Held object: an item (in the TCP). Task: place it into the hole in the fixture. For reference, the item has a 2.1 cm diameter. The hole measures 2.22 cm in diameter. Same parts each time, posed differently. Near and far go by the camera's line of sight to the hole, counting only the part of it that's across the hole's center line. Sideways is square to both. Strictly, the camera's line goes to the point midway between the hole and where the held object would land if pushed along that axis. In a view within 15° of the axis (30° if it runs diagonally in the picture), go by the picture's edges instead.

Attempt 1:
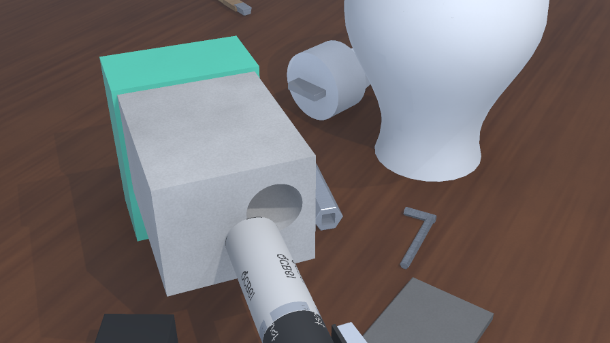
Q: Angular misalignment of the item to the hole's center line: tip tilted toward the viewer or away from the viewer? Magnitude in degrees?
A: toward, 0.7°

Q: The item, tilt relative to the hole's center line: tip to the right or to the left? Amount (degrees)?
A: right, 2.2°
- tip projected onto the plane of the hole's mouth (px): (251, 237)

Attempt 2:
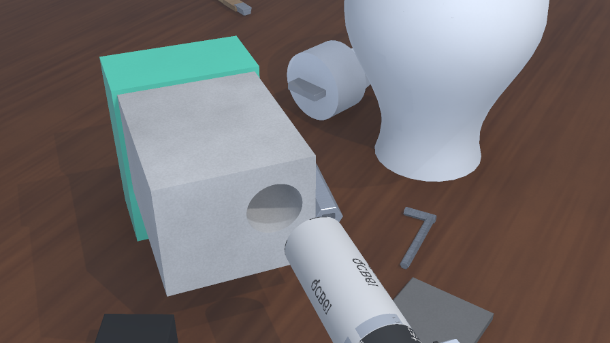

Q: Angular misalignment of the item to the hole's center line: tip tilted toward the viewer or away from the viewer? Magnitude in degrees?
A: toward, 0.8°

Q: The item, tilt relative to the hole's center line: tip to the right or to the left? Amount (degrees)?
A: left, 0.2°
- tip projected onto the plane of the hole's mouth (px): (278, 183)

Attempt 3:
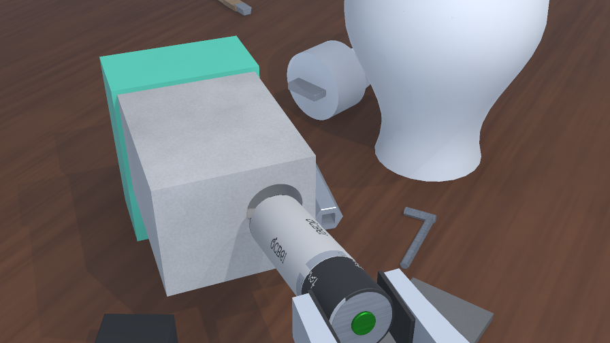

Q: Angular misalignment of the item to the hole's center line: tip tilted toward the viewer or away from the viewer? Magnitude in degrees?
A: away, 10.2°

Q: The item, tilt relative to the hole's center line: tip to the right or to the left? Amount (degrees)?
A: left, 5.8°
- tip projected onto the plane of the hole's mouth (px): (269, 208)

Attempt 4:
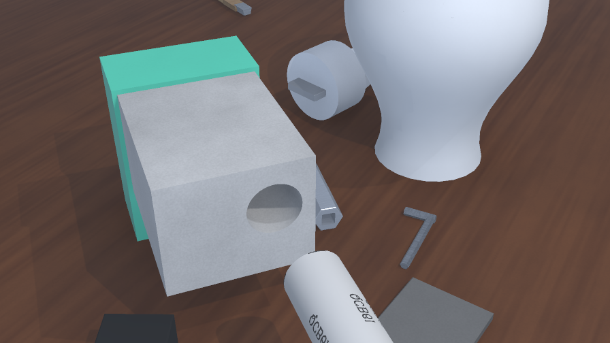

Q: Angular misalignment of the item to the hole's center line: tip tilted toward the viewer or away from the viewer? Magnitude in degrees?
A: 0.0°

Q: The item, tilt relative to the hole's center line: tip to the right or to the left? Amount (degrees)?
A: 0.0°
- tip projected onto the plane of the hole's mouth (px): (274, 208)

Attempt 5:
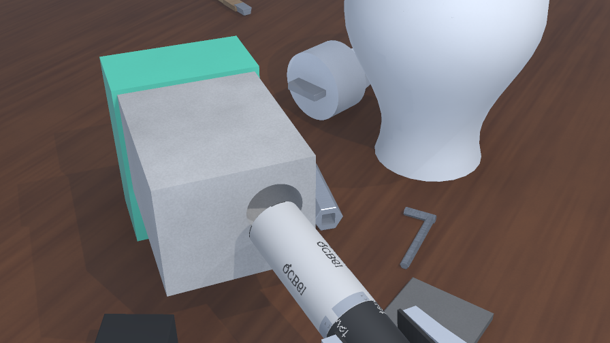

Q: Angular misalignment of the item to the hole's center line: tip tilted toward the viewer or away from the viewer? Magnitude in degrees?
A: toward, 15.4°

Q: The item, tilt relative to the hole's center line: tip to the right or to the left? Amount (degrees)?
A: left, 7.4°
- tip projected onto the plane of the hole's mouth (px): (267, 212)

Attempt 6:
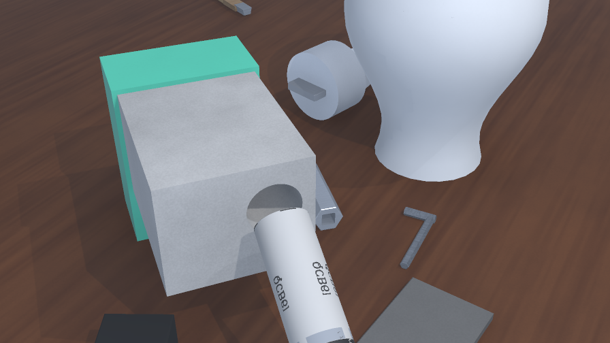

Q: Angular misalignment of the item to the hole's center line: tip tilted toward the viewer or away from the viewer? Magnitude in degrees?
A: toward, 24.5°

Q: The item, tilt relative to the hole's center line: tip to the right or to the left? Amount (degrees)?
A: right, 10.4°
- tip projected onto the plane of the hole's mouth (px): (274, 209)
